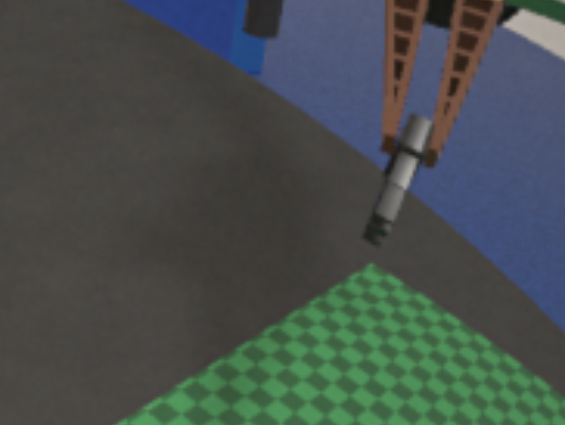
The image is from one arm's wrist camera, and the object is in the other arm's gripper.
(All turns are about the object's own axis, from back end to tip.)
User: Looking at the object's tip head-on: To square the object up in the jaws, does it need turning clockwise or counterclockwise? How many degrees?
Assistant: Counterclockwise, 9°
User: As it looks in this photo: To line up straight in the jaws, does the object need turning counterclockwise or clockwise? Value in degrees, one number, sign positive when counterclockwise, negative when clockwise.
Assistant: +9
